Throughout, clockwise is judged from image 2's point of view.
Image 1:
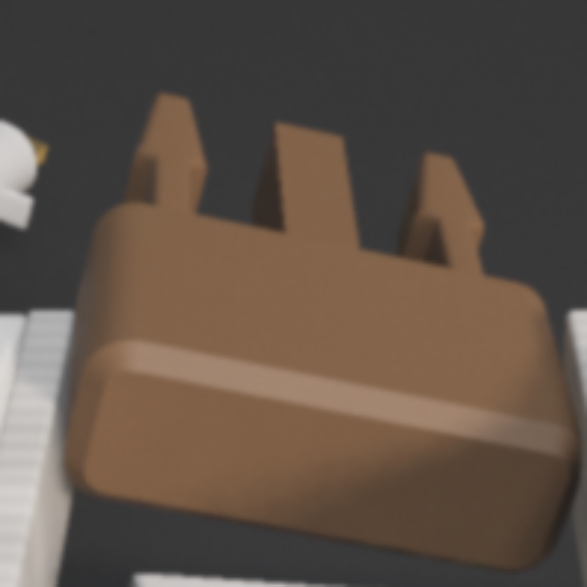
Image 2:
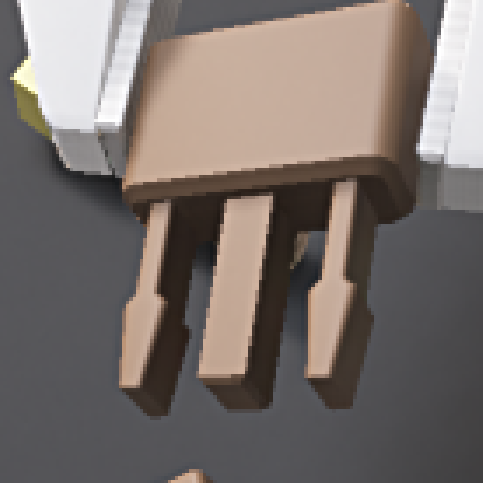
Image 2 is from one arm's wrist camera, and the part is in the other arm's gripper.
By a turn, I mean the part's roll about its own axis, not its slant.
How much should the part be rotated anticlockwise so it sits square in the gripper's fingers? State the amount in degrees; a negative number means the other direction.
-15
